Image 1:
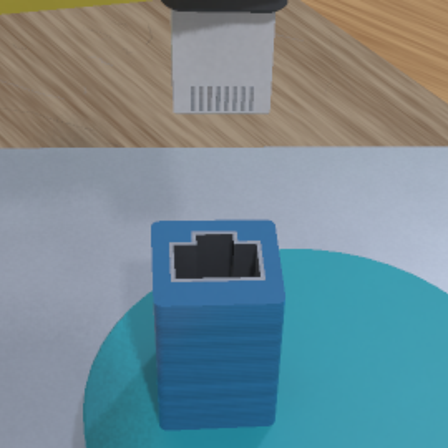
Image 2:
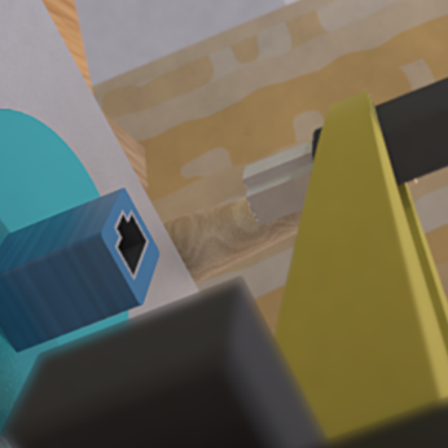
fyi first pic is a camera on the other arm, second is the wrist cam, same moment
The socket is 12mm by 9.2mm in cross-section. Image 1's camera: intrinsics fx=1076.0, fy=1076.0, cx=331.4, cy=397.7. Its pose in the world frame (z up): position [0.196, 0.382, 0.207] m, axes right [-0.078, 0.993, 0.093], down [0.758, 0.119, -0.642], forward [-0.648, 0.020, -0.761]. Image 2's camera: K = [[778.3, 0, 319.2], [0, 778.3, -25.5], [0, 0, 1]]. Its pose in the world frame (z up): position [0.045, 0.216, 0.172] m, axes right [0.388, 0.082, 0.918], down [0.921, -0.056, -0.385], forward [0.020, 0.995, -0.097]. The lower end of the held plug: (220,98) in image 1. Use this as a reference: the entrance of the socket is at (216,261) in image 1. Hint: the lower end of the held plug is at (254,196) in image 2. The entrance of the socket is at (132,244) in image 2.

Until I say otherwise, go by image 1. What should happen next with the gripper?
It's lined up and straight, so slide it straight in.
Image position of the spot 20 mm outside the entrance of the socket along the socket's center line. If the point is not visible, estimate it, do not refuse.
(218,146)
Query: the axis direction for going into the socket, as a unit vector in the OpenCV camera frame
[-0.09, 0.64, 0.76]
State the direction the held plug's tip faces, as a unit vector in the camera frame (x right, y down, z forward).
[-0.09, 0.64, 0.76]
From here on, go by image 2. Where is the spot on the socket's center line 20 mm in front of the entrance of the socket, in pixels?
(221,208)
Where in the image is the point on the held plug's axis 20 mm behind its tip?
(347,159)
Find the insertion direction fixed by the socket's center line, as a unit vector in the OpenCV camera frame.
[-0.92, 0.38, 0.10]
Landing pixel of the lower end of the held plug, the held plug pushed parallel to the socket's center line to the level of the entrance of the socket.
(132,244)
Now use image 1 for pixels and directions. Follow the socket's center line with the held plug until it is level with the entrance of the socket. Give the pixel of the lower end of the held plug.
(217,261)
